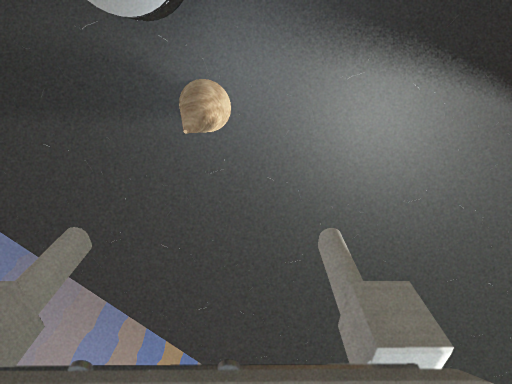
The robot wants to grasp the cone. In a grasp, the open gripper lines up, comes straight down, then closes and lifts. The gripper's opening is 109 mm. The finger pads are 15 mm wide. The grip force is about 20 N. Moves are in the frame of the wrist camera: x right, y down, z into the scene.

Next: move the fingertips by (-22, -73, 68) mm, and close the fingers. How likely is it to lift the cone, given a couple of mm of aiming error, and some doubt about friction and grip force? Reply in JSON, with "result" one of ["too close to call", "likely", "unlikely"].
{"result": "likely"}

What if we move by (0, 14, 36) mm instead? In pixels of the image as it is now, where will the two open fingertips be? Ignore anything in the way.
(129, 250) and (303, 250)

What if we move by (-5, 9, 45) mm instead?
(128, 239) and (294, 240)

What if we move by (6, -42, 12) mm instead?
(118, 154) and (324, 156)

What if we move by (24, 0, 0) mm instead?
(142, 237) and (367, 238)
